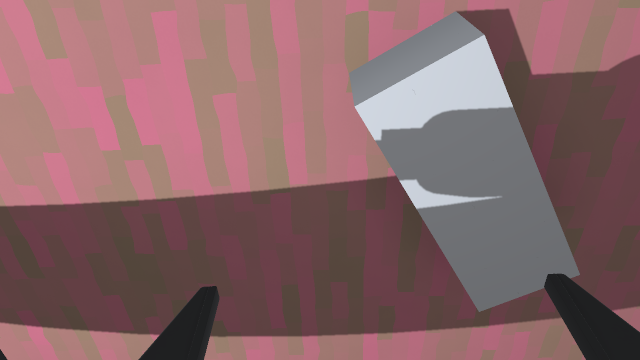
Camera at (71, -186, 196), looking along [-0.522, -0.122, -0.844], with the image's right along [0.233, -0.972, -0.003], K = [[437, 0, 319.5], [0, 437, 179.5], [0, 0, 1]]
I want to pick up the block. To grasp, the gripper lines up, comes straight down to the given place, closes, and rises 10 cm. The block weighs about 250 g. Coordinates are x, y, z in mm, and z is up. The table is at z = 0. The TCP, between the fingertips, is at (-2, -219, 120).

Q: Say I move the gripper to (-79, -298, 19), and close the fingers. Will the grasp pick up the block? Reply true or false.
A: false
